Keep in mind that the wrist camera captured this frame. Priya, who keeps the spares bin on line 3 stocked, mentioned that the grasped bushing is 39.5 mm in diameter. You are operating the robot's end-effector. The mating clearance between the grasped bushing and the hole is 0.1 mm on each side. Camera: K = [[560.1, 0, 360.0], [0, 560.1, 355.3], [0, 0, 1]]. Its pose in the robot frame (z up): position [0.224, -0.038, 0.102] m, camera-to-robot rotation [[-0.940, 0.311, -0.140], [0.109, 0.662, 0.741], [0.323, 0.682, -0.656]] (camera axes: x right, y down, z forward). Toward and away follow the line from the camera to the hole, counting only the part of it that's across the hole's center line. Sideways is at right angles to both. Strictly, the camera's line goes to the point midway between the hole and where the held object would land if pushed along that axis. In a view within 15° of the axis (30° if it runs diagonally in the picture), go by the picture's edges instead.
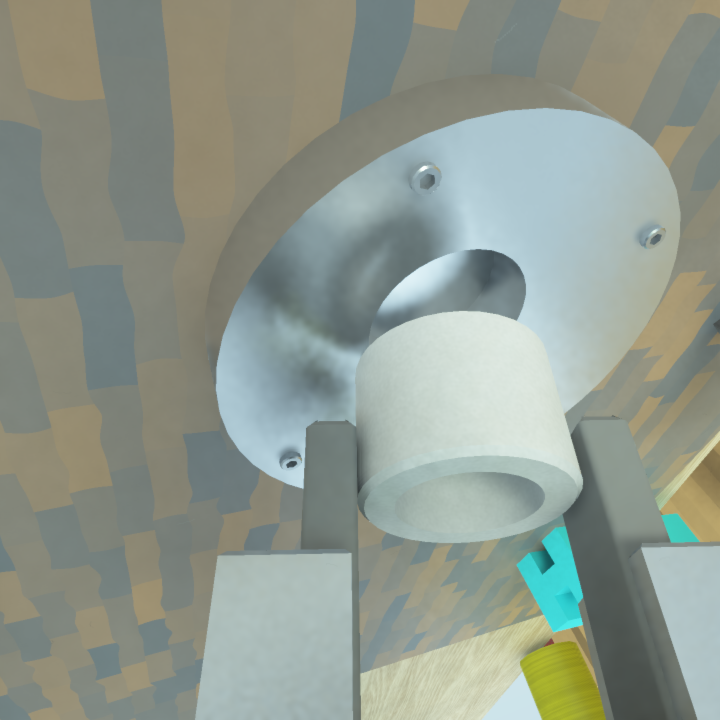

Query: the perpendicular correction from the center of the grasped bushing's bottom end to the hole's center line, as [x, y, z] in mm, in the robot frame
[-7.6, 2.4, 0.0]
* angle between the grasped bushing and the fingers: 0 degrees
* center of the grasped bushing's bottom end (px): (449, 375)
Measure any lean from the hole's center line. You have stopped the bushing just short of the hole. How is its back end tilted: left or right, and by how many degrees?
Left, 18°
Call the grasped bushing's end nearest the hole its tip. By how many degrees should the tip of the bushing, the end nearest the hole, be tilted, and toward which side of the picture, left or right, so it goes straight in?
18° to the left
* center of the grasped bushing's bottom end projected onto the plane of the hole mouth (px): (418, 324)
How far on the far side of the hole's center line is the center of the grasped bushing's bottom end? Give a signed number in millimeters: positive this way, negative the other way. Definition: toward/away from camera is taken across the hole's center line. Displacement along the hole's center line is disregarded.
-5
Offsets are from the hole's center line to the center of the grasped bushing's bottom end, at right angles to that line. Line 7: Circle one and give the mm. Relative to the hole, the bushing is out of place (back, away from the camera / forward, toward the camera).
Forward, toward the camera, 5 mm
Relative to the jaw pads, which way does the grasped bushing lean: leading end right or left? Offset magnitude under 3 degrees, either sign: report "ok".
ok
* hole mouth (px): (449, 321)
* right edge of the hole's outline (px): (523, 274)
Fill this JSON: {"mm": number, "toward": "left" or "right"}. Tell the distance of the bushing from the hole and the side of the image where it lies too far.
{"mm": 6, "toward": "left"}
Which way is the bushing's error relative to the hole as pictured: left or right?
Left
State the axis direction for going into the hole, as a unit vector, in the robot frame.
[0.00, 0.00, -1.00]
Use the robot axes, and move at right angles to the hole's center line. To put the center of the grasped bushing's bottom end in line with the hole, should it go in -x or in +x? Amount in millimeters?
-x, 8 mm
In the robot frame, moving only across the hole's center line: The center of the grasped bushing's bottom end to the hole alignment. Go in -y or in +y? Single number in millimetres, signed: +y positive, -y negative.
2
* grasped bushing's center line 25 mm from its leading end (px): (465, 487)
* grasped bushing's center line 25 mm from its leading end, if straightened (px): (509, 473)
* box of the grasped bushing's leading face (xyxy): [355, 311, 546, 424]
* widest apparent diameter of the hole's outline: 172 px
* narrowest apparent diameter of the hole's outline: 110 px
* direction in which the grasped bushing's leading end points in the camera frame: [-0.02, -0.79, 0.62]
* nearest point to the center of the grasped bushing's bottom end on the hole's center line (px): (482, 371)
